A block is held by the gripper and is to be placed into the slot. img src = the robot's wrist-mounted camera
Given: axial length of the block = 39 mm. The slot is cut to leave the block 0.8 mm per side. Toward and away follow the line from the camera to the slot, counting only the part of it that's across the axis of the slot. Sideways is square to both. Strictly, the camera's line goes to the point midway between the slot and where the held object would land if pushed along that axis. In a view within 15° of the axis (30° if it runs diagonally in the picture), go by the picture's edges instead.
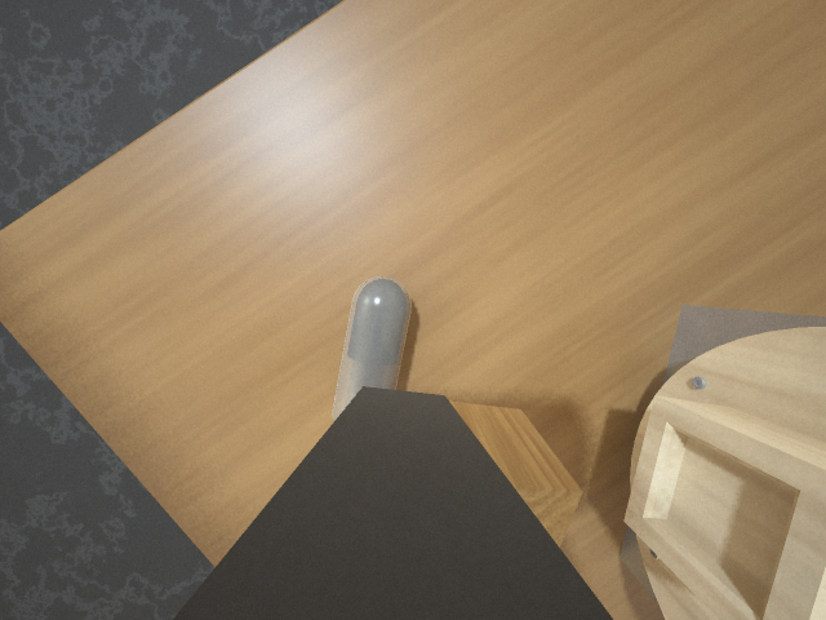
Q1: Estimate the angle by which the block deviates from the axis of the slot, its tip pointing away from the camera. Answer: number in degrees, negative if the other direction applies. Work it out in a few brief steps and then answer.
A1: Tip at [533, 490]
10 mm back along its center line: [490, 487]
If it were straight, that would be at [489, 484]
The difference has a component of 1.1 px closer to the camera
At about 1.75 px/mm, that's 1.1 / 1.75 = 0.6 mm
Its back end leans asin(0.6 / 10) = 3° that way, so its tip points farther from the camera
Answer: 3

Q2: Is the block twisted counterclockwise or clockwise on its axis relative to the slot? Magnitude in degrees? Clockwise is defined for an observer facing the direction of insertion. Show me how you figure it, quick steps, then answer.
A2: Across its tip, its midline runs from [519, 529] to [549, 447]
Matched to the slot, that would run from [523, 537] to [544, 441]
So it's rolled about 10° clockwise
Answer: Clockwise, 10°

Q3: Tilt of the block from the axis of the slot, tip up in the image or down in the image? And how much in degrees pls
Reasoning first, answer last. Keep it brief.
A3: Tip at [533, 490]
10 mm back along its center line: [490, 487]
If it were straight, that would be at [489, 484]
The difference has a component of 2.2 px down in the image
At about 5.34 px/mm, that's 2.2 / 5.34 = 0.4 mm
Its back end leans asin(0.4 / 10) = 2° that way, so its tip points up in the image
Answer: Up, 2°

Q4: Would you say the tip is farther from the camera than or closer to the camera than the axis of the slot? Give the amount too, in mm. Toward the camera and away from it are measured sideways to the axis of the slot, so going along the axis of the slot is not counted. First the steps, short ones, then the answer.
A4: Tip at [533, 490], slot at [705, 507]
Gap along the axis ≈ 42.0 mm
Pushed straight in, it lands at [707, 511]
Its miss has a component of 1.4 px closer to the camera
Scale that way ≈ 4.28 px/mm
Offset = 1.4 / 4.28 = 0.3 mm
Answer: Closer, 0.3 mm

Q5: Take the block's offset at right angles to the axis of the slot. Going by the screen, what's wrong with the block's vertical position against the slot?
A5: It's low

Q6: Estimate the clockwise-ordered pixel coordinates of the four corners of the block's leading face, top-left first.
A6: [525, 415], [582, 491], [544, 584], [500, 489]

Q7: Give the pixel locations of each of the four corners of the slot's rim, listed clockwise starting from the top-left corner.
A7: [669, 427], [790, 492], [754, 616], [646, 517]
